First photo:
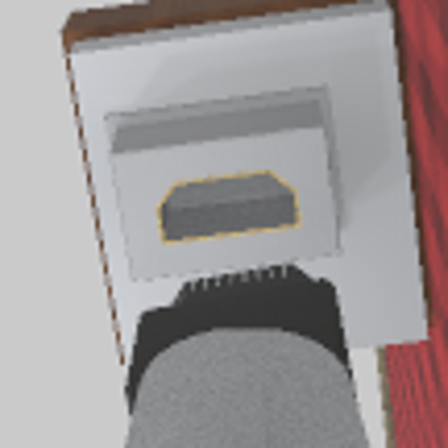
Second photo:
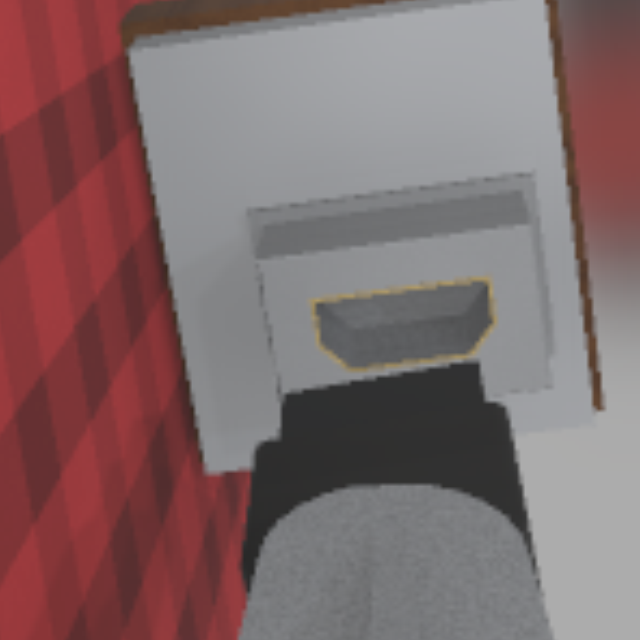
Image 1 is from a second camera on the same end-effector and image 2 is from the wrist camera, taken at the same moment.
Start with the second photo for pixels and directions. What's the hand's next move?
Tilt the grasped power plug's rear end 4 deg toward the viewer, pivoting on its tip. Turn it 3 deg clockwise, as seen from its rear end. Move the grasped power plug 3 mm to the right and 2 mm away from the viewer. Then slide it straight in.
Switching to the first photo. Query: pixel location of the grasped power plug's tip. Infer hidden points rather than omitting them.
[244, 301]
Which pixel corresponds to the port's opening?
[226, 206]
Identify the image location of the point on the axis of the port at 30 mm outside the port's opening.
[226, 297]
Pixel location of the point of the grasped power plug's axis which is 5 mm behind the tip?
[244, 317]
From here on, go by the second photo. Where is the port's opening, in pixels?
[405, 326]
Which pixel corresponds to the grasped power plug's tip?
[388, 411]
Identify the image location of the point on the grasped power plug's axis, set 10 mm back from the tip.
[390, 463]
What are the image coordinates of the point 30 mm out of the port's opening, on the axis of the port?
[411, 442]
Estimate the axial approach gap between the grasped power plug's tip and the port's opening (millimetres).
27 mm
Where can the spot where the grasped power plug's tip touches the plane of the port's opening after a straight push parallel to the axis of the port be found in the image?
[386, 310]
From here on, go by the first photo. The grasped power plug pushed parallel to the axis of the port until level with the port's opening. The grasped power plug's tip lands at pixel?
[242, 218]
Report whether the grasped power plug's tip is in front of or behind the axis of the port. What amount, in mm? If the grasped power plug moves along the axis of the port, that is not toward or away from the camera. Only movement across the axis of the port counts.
behind, 2 mm
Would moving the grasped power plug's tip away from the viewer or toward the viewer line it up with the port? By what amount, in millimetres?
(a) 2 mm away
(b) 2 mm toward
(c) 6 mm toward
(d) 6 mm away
b
